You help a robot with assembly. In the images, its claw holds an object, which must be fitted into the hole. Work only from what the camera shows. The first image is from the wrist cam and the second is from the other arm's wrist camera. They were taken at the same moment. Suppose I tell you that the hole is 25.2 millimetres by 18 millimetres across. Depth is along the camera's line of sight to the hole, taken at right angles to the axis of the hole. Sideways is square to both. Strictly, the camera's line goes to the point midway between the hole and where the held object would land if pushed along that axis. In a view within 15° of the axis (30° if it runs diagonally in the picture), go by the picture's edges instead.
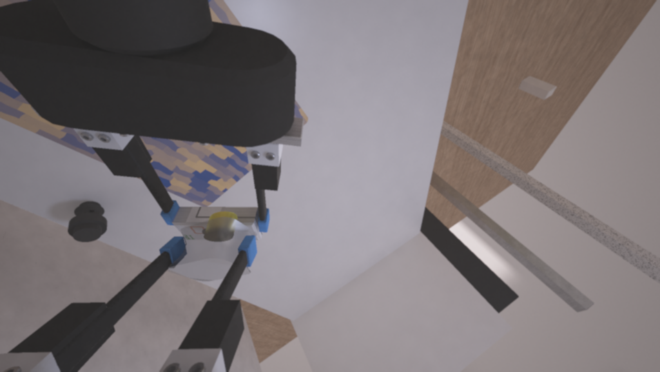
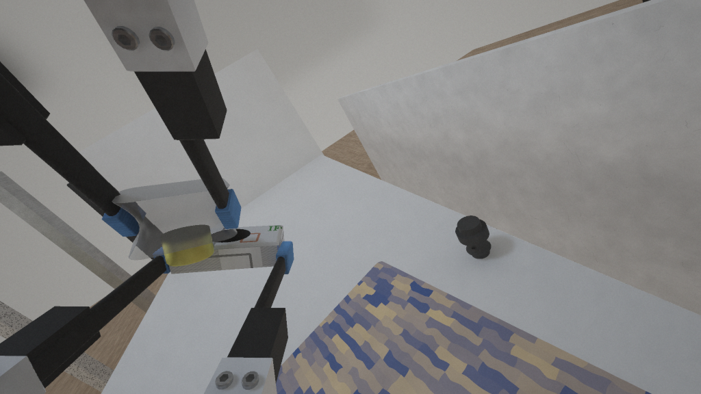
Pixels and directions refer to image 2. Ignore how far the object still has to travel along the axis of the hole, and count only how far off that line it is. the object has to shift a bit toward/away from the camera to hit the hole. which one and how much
away, 18.0 mm
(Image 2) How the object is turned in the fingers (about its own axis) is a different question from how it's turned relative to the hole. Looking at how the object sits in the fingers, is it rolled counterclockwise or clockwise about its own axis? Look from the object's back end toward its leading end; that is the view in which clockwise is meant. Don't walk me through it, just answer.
Counterclockwise
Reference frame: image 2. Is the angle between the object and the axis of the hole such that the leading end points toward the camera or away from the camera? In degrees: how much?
Toward, 4 degrees
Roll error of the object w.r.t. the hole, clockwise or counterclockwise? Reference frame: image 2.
Counterclockwise
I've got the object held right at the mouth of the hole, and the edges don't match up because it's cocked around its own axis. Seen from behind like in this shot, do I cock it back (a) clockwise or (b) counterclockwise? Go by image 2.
a
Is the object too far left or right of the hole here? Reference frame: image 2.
left
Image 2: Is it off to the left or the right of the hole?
left
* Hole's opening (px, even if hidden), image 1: (218, 233)
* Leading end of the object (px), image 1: (223, 216)
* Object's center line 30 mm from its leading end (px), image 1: (212, 257)
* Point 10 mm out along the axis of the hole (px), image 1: (214, 244)
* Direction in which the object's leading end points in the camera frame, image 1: [-0.02, -0.81, 0.59]
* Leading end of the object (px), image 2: (191, 257)
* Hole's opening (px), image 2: (229, 235)
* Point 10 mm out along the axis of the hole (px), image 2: (227, 221)
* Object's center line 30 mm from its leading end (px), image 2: (180, 205)
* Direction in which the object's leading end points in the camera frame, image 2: [0.02, 0.96, 0.28]
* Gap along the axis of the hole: 0.0006 m
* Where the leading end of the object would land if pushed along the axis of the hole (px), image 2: (191, 258)
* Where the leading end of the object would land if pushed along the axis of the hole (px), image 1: (223, 216)
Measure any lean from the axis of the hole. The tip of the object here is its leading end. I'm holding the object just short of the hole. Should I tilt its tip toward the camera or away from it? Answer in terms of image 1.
Away from the camera.
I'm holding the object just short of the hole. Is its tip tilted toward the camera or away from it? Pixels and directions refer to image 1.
Toward the camera.
